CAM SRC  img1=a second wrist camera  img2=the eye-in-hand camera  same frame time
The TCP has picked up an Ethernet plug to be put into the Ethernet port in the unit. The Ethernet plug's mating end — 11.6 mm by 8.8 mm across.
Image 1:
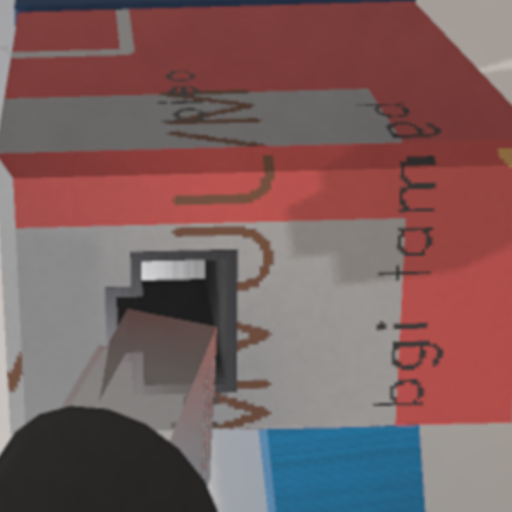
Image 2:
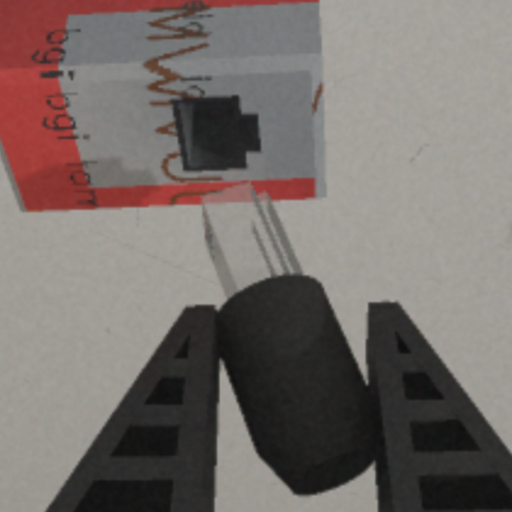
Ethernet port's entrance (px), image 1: (184, 323)
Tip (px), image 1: (169, 391)
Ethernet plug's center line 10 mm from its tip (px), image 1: (131, 477)
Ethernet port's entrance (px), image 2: (210, 135)
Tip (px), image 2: (227, 213)
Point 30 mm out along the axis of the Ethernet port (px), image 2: (202, 317)
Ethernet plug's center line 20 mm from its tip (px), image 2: (280, 344)
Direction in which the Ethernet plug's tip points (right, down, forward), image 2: [-0.35, -0.77, 0.53]
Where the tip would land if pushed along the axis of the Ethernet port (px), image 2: (228, 149)
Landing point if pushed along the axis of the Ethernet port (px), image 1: (157, 293)
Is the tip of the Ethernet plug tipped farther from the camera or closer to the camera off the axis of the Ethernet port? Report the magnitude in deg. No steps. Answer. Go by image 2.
6.1° closer
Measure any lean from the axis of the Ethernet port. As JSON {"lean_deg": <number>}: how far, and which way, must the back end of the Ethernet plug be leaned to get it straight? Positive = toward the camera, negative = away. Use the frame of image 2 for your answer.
{"lean_deg": 6.1}
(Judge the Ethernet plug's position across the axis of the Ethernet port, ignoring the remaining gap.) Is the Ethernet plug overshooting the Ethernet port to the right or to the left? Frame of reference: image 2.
right
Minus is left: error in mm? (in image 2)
2.6 mm
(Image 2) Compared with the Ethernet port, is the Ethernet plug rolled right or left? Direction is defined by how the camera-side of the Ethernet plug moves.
Right
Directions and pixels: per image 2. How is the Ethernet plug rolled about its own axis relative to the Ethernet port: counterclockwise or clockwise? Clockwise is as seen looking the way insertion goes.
Clockwise
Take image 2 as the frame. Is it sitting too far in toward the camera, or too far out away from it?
Too far out away from it
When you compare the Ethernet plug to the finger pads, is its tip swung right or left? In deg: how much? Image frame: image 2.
19.7° left
